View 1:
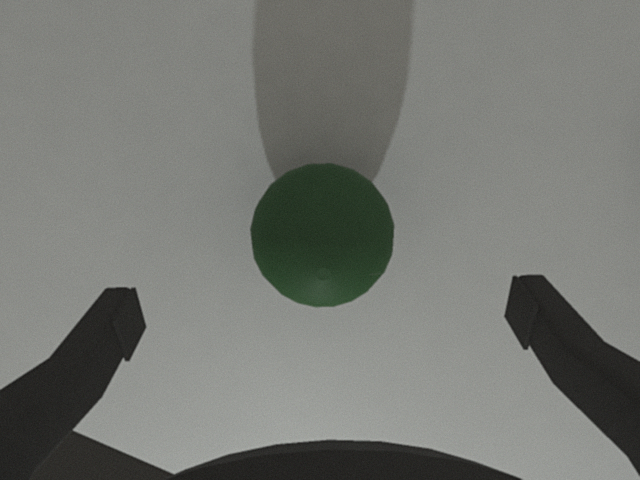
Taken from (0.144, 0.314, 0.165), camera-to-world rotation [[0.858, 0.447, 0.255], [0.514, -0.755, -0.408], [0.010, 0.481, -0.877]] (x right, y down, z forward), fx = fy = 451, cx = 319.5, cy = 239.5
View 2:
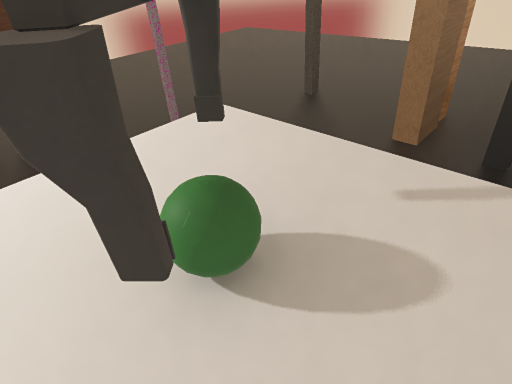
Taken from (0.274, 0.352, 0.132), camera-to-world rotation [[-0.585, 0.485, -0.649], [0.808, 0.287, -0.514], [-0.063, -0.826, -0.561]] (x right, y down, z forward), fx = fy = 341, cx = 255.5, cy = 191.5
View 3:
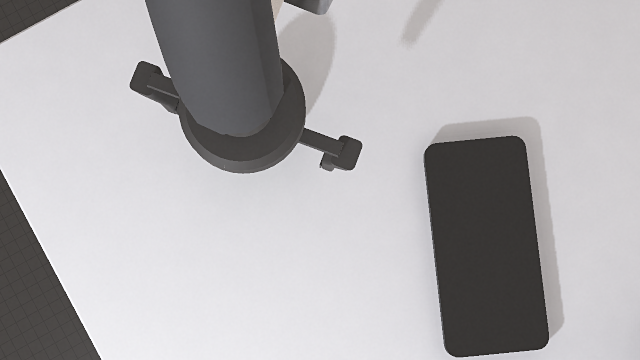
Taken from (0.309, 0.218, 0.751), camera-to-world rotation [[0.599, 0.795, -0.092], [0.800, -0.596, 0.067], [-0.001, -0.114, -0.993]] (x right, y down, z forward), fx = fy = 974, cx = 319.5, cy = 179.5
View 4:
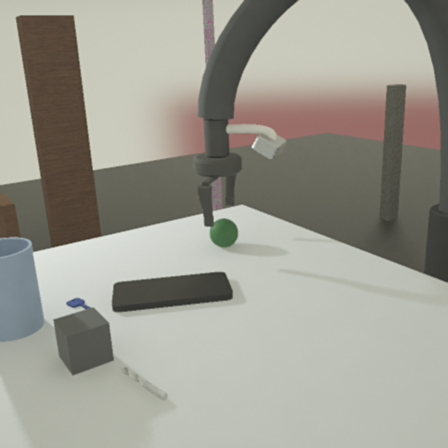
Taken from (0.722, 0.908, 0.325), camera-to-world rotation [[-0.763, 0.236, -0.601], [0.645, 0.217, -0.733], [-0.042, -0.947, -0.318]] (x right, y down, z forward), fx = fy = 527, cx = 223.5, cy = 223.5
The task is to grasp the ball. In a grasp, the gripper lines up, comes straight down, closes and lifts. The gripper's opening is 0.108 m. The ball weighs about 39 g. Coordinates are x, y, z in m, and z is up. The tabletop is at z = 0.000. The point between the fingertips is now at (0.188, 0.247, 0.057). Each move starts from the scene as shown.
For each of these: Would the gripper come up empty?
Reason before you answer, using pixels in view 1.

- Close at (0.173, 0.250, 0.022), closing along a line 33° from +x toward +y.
Open fingertips: (138, 225) and (444, 215)
Their height above the table: 0.022 m
Way in: clear.
The fingers overlap it by 0.028 m from their tips.
Width at the pads: 0.049 m
Once gripped, the pads press on it head-on.
Weight: about 39 g
Center of mass: (322, 235), 0.005 m horizontally from the middle of where it's gripped
The pads can hold that.
Answer: No.

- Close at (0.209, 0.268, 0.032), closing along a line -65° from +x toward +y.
Open fingertips: (381, 360) and (448, 71)
Their height above the table: 0.032 m
Way in: clear.
The fingers overlap it by 0.005 m from their tips.
They only catch its edge, so the first finger pushes it aside.
Answer: Yes.

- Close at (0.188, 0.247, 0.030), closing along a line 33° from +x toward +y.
Open fingertips: (167, 259) and (478, 250)
Their height above the table: 0.030 m
Way in: clear.
The fingers overlap it by 0.020 m from their tips.
Width at the pads: 0.047 m
Once gripped, the pads press on it about 10° from head-on.
Weight: about 39 g
Center of mass: (322, 235), 0.005 m horizontally from the middle of where it's gripped
The pads can hold that.
Answer: No.

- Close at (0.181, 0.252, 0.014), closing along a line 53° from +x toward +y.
Open fingertips: (186, 262) and (458, 163)
Their height above the table: 0.014 m
Way in: clear.
The fingers overlap it by 0.036 m from their tips.
Width at the pads: 0.049 m
Once gripped, the pads press on it head-on.
Weight: about 39 g
Center of mass: (322, 235), 0.003 m horizontally from the middle of where it's gripped
The pads can hold that.
Answer: No.

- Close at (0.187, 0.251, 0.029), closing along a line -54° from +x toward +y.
Open fingertips: (310, 82) and (338, 361)
Their height above the table: 0.029 m
Way in: clear.
The fingers overlap it by 0.021 m from their tips.
Width at the pads: 0.048 m
Once gripped, the pads press on it about 10° from head-on.
Weight: about 39 g
Center of mass: (322, 235), 0.001 m horizontally from the middle of where it's gripped
The pads can hold that.
Answer: No.

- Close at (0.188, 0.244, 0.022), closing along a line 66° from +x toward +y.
Open fingertips: (209, 319) and (451, 170)
Their height above the table: 0.022 m
Way in: clear.
The fingers overlap it by 0.028 m from their tips.
Width at the pads: 0.050 m
Once gripped, the pads press on it head-on.
Weight: about 39 g
Center of mass: (322, 235), 0.007 m horizontally from the middle of where it's gripped
The pads can hold that.
Answer: No.
